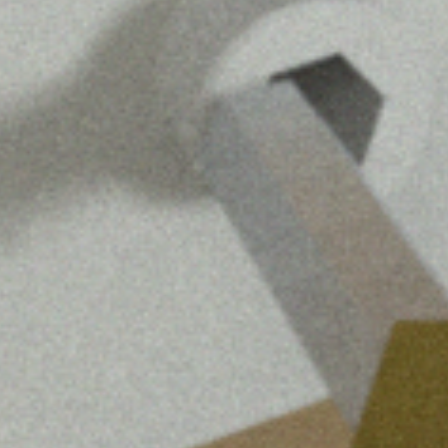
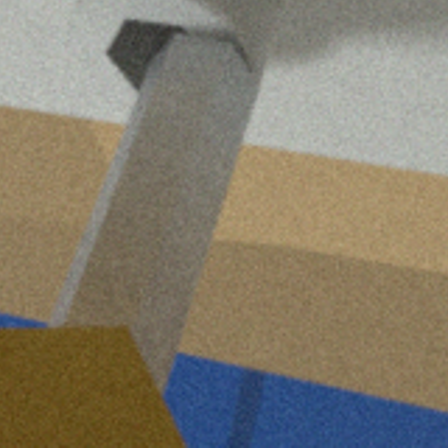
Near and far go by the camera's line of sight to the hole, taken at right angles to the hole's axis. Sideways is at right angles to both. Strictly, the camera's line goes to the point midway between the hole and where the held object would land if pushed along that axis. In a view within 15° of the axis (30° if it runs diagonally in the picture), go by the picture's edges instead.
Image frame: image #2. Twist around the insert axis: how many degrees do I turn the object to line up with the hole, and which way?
5°, counterclockwise
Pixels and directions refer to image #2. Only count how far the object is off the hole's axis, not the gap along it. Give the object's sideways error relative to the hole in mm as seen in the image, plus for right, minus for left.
+3.2 mm
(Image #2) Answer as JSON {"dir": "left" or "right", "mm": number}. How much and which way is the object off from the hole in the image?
{"dir": "right", "mm": 3.2}
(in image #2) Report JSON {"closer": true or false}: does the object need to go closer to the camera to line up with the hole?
{"closer": false}
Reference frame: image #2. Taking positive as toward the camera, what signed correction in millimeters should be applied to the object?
-1.2 mm
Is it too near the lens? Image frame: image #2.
Yes
